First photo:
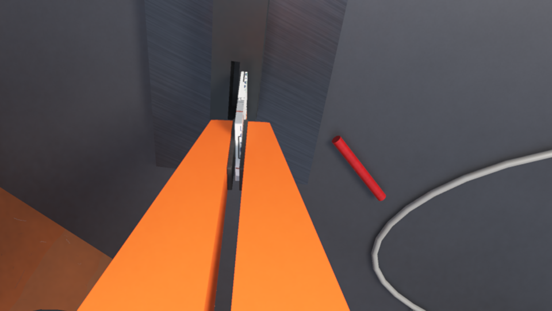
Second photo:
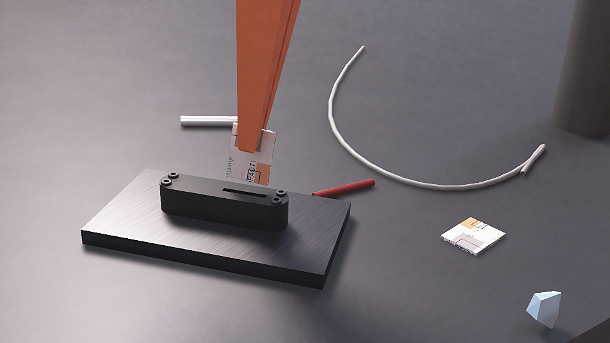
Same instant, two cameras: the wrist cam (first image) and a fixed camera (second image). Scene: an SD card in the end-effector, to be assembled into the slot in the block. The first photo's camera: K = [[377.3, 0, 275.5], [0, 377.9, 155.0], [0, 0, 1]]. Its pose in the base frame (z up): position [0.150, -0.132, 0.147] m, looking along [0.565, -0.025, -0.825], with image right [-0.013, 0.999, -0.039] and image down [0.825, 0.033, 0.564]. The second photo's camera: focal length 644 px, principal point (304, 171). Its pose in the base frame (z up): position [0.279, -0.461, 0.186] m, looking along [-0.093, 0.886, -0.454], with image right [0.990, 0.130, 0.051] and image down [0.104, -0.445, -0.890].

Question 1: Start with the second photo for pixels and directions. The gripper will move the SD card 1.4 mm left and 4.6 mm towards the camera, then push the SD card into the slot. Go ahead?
No. Tilt the SD card's back end 7° left, pivoting on its leading end. Turn it 3° clockwise, as seen from its back end. Then make that move, and push it straight in.
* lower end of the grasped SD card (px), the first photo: (244, 99)
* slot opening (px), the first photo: (233, 92)
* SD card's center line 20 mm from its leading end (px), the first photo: (240, 131)
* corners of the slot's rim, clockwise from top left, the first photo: (231, 60), (240, 62), (235, 120), (227, 119)
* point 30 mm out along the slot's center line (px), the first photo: (221, 131)
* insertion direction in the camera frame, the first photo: [0.04, -0.56, 0.82]
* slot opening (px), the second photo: (244, 192)
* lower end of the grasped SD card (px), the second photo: (247, 180)
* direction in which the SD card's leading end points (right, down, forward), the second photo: [-0.17, 0.89, 0.42]
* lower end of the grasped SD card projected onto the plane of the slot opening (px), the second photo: (247, 189)
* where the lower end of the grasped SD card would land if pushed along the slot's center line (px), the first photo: (245, 93)
